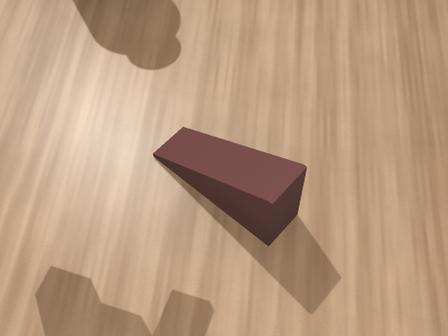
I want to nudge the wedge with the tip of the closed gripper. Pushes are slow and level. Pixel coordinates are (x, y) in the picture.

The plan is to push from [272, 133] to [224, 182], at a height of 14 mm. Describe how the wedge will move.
It slides, and turns counterclockwise by about 20° (seen from above).
